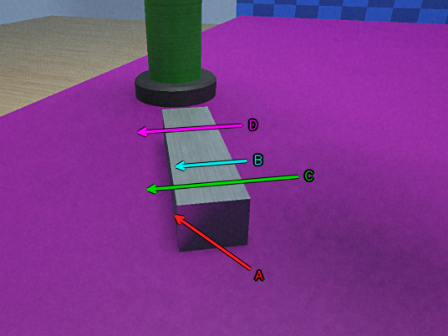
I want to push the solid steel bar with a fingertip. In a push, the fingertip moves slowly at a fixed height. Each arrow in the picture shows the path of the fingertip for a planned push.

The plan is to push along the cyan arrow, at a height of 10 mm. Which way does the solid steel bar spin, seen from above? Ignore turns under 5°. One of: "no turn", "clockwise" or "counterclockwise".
counterclockwise
